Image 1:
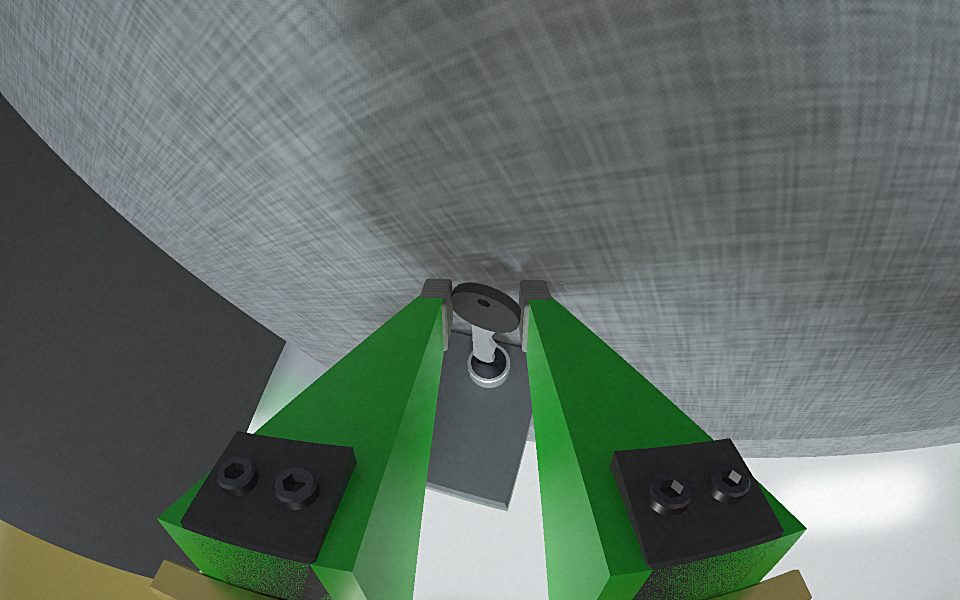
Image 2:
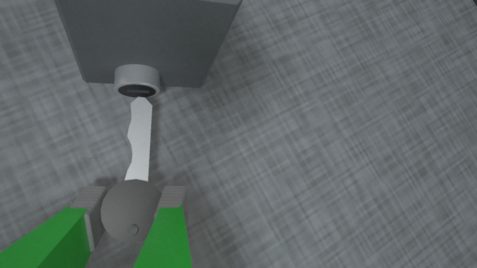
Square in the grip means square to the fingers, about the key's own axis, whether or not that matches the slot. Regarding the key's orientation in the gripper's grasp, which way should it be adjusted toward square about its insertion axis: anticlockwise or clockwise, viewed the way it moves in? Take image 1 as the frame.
Anticlockwise

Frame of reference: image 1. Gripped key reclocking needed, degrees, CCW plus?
+19°

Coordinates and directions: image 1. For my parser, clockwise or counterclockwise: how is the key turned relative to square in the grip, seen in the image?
clockwise

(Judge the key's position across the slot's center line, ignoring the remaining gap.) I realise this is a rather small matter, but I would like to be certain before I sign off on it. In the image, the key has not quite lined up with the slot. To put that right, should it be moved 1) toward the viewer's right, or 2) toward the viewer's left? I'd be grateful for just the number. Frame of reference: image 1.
1

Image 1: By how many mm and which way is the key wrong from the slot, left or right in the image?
1.5 mm left

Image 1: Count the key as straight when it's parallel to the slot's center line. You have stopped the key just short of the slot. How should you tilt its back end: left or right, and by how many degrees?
Left, 3°

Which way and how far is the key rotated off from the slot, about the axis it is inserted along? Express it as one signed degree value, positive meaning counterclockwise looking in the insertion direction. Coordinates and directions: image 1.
-5°
